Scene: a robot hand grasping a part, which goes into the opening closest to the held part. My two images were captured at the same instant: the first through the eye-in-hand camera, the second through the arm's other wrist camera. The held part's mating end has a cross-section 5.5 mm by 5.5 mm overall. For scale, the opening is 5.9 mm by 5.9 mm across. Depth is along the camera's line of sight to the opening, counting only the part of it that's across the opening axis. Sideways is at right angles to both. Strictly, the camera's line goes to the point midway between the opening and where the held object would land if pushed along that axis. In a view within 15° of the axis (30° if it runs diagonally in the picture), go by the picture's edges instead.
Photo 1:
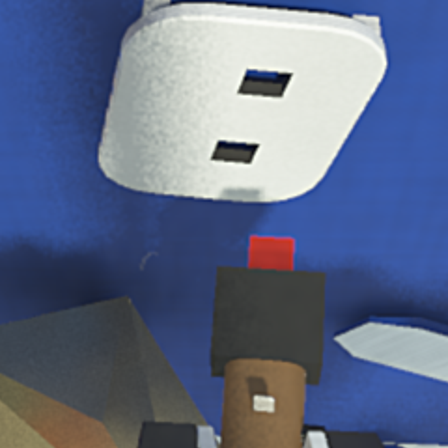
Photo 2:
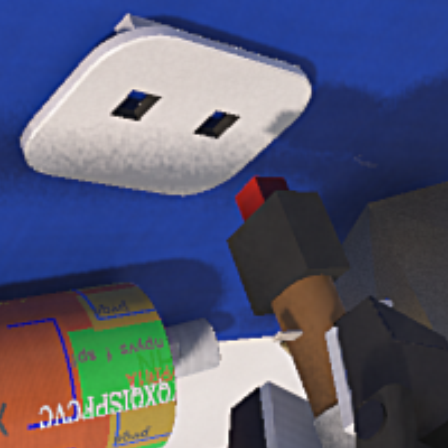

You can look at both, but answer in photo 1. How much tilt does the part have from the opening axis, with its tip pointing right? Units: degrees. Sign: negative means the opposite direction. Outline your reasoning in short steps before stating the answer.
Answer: Tip at (271, 246)
20 mm back along its center line: (264, 390)
If it were straight, that would be at (273, 392)
The difference has a component of 9.4 px left
At about 8.34 px/mm, that's 9.4 / 8.34 = 1.1 mm
Its back end leans asin(1.1 / 20) = 3° that way, so its tip points right
So: +3
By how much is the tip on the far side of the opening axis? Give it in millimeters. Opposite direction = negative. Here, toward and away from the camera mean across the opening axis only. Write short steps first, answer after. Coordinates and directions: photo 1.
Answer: Photo 1: tip at (271, 246), opening at (234, 152)
Photo 2: tip at (259, 186), opening at (216, 124)
Let g be the gap along the axis, d the offset away from photo 1's camera, and s the offset to the right in photo 1
s ≈ 4.8 mm
In photo 1 it looks 12.4 mm out along the axis: 0.86 g + 0.5 d - 0.01 s = 12.4
In photo 2 it looks 1.7 mm across the axis (right is positive): 0.72 d + 0.69 s = 1.7
Solving: g = 15.8 mm, d = -2.2 mm
So: -2.2
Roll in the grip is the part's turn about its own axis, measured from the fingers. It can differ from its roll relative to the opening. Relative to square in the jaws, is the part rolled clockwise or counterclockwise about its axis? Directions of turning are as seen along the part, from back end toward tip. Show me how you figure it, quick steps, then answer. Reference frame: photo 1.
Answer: Across its tip, its midline runs from (250, 245) to (293, 247)
Square in the fingers, that would run from (250, 243) to (292, 249)
So it's rolled about 12° counterclockwise
So: Counterclockwise
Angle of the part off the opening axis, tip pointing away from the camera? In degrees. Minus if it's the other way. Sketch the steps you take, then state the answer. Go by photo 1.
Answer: If it were straight, the part would be seen about 64° from end-on
It's seen about 63° from end-on
Its back end leans 64 - 63 = 1° closer to the camera, so its tip points farther from the camera
So: +1
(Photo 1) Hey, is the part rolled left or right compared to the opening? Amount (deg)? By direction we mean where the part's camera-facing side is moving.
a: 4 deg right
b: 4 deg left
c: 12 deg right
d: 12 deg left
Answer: d
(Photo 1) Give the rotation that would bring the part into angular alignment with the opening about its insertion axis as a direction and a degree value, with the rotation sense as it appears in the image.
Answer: clockwise 12 deg
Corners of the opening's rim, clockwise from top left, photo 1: (217, 139), (260, 143), (250, 164), (209, 160)
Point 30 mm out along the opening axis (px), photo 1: (234, 353)
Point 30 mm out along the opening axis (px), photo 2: (293, 286)
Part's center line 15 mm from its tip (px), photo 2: (295, 277)
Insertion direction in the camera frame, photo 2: [-0.30, -0.79, 0.54]
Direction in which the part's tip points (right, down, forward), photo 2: [-0.25, -0.82, 0.51]
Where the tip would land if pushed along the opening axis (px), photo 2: (219, 104)
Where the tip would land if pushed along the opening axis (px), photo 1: (270, 143)
